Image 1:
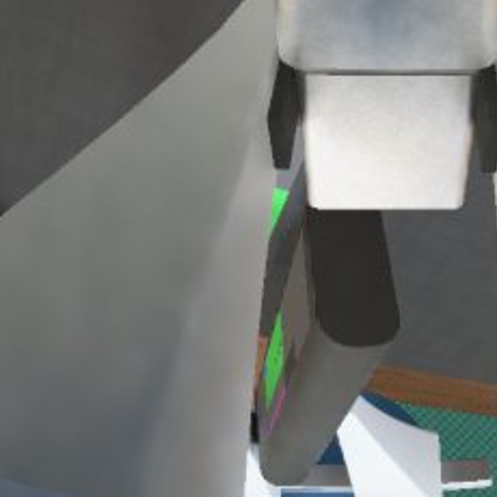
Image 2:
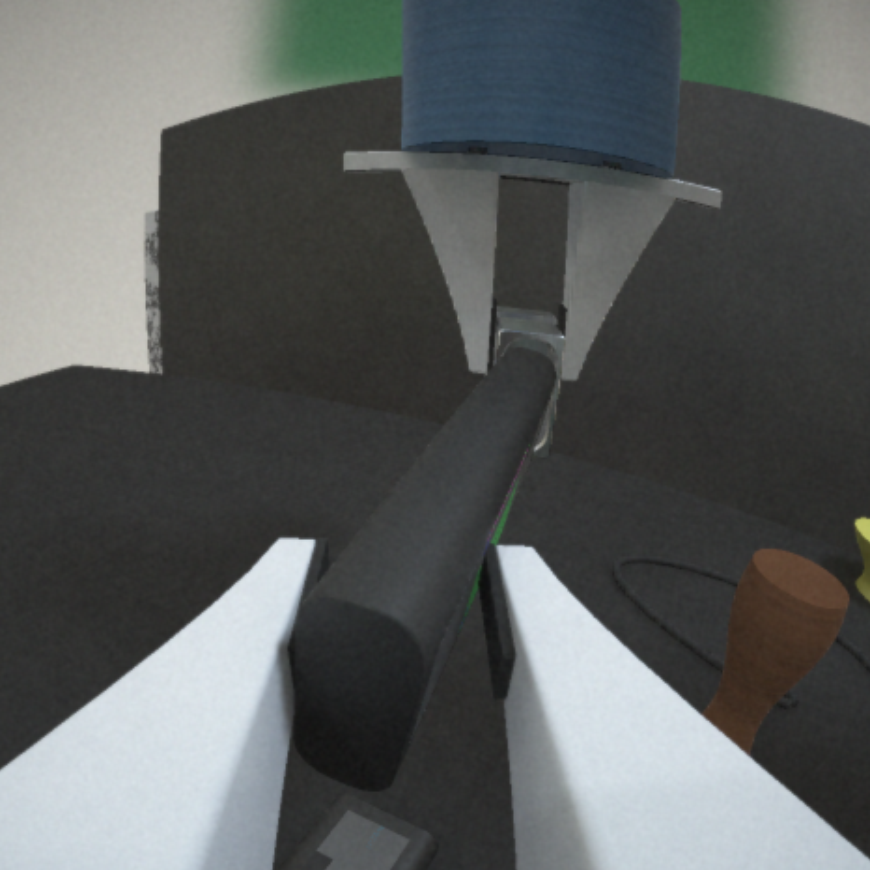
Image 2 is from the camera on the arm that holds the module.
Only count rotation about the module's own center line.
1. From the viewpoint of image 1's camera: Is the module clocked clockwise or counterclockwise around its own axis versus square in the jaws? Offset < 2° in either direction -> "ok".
Counterclockwise
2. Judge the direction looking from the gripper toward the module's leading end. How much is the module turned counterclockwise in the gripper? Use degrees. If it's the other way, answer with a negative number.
-8
